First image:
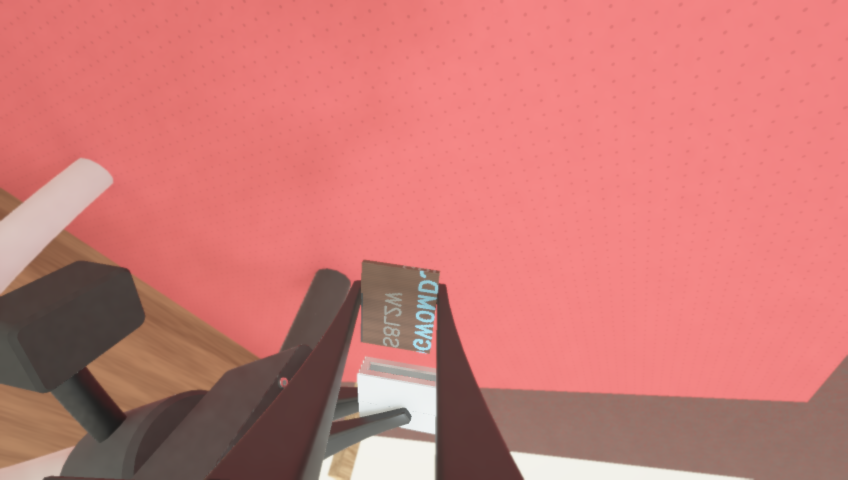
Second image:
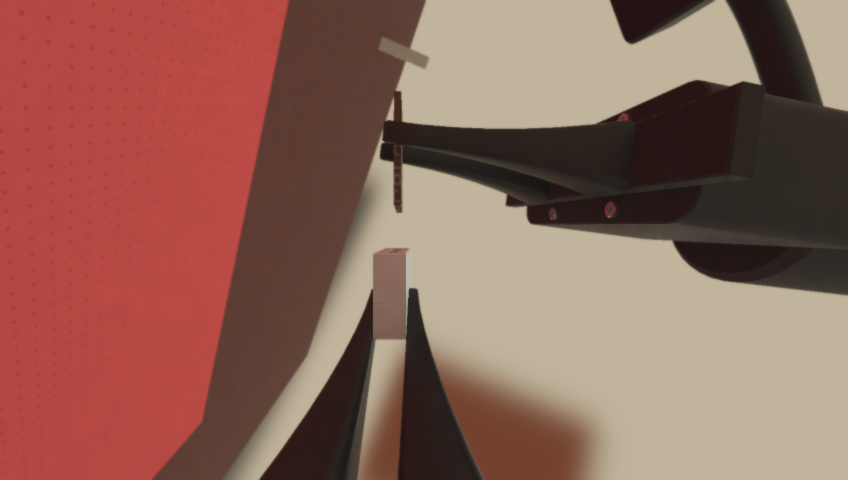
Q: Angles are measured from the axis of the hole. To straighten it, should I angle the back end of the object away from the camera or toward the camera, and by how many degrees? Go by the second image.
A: Toward the camera, 3 degrees
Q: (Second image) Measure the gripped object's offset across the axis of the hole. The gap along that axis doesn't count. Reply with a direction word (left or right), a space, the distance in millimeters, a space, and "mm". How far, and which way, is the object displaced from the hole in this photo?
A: right 1.4 mm
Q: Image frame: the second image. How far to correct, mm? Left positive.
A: 1.4 mm
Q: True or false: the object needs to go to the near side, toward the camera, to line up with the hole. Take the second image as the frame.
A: False
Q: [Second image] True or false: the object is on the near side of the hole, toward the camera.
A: True
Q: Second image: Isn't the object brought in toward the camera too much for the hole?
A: Yes
